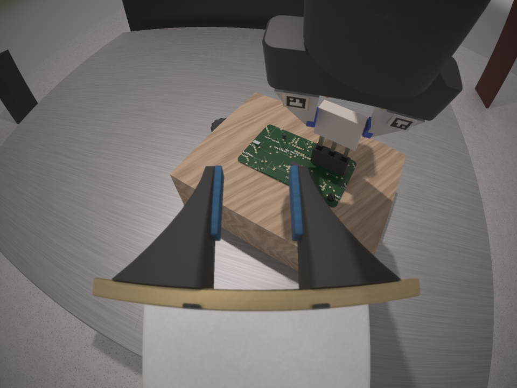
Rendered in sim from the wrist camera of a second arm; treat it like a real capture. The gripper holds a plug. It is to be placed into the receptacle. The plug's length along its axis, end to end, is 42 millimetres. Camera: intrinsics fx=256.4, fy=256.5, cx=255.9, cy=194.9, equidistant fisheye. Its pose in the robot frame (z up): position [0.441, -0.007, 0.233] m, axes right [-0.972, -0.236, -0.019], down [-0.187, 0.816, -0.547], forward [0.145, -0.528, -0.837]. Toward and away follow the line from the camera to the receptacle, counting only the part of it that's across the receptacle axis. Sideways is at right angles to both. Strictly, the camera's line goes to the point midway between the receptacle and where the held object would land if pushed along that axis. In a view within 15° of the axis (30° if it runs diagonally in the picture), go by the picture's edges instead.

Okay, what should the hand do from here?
It's lined up and straight, so slide it straight in.
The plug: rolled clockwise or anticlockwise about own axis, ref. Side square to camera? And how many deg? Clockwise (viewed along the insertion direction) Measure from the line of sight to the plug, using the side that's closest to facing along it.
Clockwise, 9°
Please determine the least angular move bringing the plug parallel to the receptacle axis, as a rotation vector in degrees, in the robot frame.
[0, 0, 0]
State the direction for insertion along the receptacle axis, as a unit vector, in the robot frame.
[0.00, 0.00, -1.00]
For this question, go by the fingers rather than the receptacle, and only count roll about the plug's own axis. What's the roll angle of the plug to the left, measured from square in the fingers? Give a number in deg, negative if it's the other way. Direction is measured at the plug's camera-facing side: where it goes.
+19
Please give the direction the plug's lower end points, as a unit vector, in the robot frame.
[0.00, 0.00, -1.00]
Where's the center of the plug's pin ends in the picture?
[332, 150]
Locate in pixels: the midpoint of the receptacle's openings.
[331, 153]
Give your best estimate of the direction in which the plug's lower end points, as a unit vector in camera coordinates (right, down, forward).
[0.02, 0.55, 0.84]
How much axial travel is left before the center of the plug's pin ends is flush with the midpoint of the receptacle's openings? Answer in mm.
3.9 mm
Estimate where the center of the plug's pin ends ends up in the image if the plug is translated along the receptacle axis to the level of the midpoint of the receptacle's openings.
[331, 153]
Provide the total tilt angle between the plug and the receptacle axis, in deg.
0°
